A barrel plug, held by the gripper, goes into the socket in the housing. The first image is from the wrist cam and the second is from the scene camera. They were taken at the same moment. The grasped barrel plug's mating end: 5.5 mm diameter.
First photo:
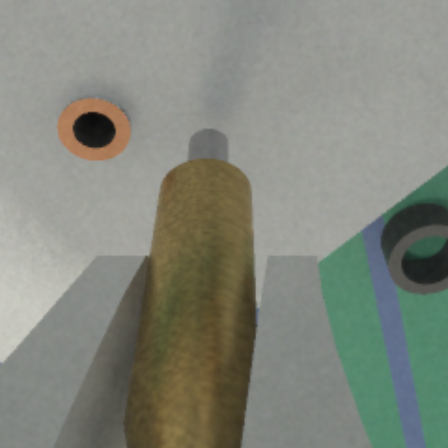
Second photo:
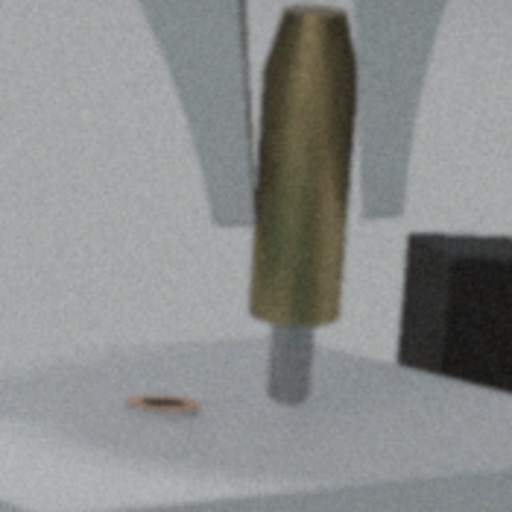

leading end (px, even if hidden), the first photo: x=209, y=141
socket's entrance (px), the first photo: x=94, y=130
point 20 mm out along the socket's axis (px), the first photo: x=54, y=216
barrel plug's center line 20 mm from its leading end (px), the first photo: x=203, y=248
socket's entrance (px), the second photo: x=163, y=402
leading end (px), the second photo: x=287, y=400
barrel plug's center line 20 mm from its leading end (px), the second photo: x=299, y=240
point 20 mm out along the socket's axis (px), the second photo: x=171, y=240
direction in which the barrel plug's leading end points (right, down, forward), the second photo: [-0.05, 0.88, 0.48]
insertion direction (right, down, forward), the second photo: [-0.06, 0.93, 0.35]
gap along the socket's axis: 1.7 mm
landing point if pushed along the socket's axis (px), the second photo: x=286, y=413
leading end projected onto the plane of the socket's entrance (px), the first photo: x=209, y=135
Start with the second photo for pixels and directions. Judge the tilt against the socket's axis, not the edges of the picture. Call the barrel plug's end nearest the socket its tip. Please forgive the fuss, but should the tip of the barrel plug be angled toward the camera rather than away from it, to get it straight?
Yes
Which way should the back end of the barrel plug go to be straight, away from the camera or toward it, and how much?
Away from the camera, 8 degrees.
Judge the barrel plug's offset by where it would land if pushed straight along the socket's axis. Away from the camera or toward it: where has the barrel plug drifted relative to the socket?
Toward it
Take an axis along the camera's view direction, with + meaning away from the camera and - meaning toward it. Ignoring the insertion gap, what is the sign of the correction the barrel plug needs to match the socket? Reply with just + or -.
+
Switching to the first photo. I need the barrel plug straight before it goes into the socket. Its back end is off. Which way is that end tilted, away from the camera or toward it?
Away from the camera.
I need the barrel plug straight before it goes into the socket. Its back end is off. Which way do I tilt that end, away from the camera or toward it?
Toward the camera.
